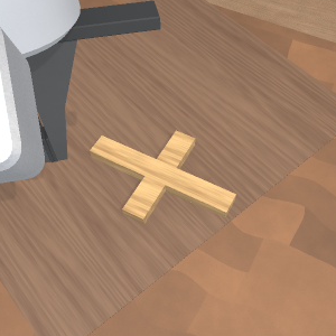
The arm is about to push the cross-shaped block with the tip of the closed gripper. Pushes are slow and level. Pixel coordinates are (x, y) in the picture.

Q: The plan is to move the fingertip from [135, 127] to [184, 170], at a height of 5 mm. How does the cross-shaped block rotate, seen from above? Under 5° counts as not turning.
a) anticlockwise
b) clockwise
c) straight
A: b
